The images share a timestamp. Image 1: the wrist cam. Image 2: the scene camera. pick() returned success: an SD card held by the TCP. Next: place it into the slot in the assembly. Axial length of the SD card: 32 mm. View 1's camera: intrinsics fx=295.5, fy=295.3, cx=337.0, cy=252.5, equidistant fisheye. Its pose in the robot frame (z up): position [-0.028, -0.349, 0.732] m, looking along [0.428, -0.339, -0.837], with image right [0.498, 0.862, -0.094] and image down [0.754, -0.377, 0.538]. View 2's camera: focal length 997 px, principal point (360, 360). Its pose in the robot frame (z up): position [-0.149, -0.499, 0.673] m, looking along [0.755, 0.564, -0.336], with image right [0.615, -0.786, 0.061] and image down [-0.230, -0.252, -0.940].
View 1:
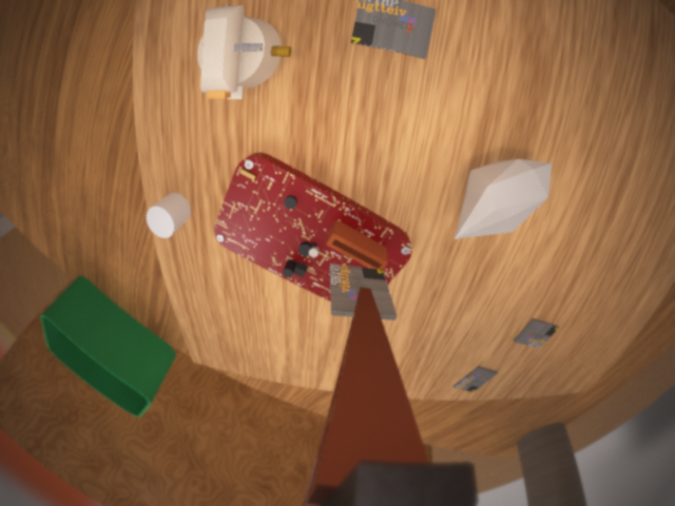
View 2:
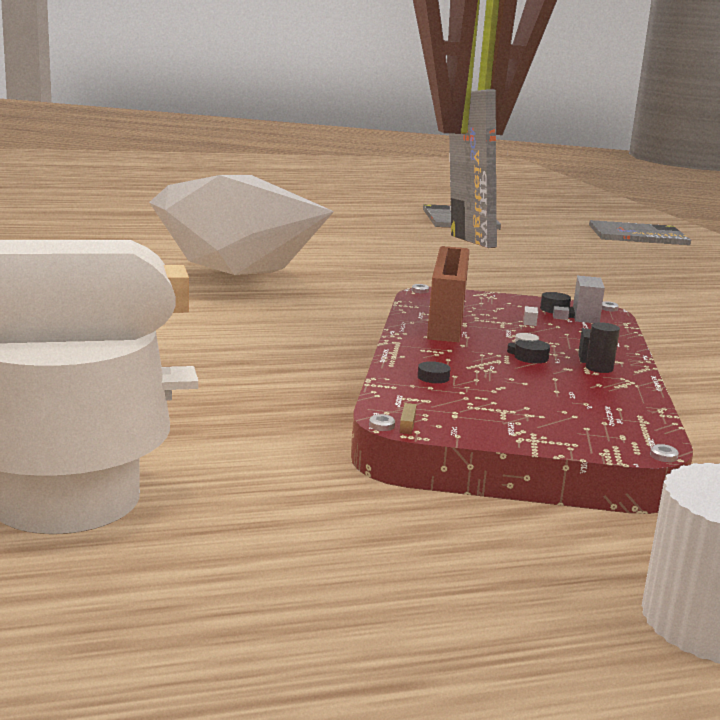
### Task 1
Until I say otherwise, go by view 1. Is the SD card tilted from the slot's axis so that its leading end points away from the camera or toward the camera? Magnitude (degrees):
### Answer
away, 3.5°
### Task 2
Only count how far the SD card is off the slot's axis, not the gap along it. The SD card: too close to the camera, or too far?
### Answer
Too far
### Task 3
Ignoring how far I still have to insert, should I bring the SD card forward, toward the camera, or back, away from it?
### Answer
I should bring it forward.
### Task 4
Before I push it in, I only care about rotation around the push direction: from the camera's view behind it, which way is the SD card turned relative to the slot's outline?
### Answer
Counterclockwise
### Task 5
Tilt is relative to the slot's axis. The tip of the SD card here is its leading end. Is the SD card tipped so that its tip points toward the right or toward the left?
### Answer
Its tip points toward the left.
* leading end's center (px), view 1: (356, 268)
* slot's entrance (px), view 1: (357, 254)
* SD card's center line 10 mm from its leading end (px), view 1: (358, 281)
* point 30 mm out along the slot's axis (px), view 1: (354, 298)
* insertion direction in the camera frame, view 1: [0.09, -0.54, 0.84]
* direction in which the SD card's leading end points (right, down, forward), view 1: [-0.04, -0.49, 0.87]
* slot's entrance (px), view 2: (452, 261)
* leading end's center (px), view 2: (472, 241)
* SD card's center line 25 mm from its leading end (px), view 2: (471, 125)
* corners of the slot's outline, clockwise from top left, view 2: (447, 248), (461, 249), (456, 275), (442, 274)
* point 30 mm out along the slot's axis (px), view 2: (465, 122)
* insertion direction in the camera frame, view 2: [-0.06, 0.94, 0.34]
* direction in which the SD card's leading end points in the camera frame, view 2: [0.04, 0.97, 0.24]
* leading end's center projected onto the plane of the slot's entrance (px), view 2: (471, 260)
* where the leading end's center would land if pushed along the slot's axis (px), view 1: (357, 263)
